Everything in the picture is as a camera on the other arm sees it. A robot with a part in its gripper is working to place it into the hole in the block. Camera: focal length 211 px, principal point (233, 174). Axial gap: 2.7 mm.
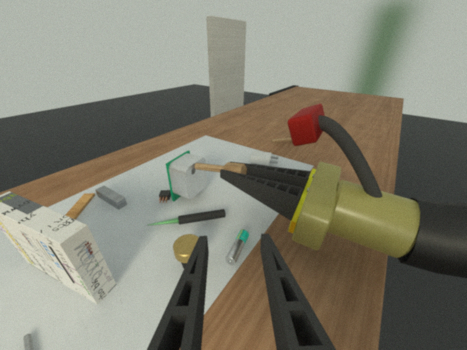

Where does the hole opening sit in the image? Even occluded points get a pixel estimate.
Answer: (193, 171)
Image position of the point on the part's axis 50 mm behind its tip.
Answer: (223, 169)
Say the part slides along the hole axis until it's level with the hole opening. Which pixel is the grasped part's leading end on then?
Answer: (195, 165)
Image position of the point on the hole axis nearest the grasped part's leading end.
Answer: (194, 171)
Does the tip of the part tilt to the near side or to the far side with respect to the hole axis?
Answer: Far side
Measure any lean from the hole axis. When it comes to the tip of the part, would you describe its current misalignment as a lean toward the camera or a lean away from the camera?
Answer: Away
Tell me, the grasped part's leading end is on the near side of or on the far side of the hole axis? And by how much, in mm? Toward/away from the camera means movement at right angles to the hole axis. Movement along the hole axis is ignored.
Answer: Can't tell exactly from this view: somewhere between 9.0 mm to the near side and 4.0 mm to the far side. A closer look or another angle would help.
